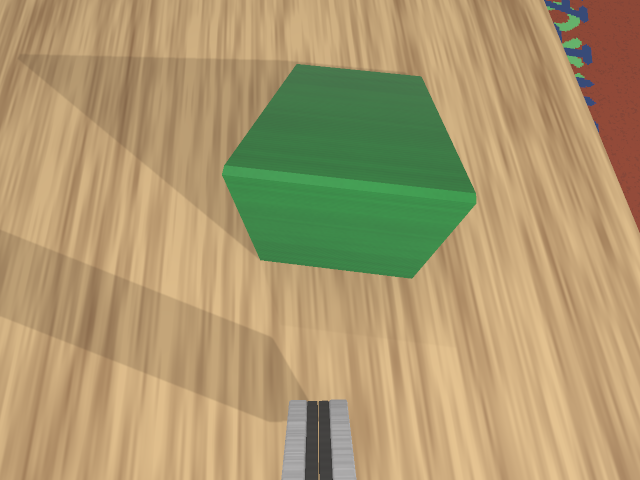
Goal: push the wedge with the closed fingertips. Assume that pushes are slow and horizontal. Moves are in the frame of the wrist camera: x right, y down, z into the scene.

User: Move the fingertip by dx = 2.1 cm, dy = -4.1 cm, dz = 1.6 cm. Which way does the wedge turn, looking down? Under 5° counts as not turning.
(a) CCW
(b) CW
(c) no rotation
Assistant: a
